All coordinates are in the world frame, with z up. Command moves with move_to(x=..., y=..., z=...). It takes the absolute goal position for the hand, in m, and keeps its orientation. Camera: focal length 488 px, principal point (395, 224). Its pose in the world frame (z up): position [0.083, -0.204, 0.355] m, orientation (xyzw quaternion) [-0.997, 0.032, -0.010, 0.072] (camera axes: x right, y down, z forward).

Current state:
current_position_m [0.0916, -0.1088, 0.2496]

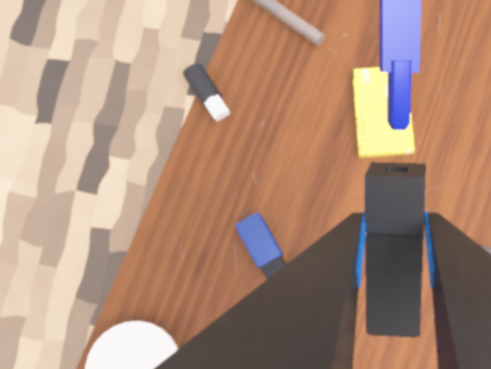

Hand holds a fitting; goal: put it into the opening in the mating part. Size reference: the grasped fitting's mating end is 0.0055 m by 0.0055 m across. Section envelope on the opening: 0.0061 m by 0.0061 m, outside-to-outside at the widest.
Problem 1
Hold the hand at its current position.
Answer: move_to(x=0.0916, y=-0.1088, z=0.2496)
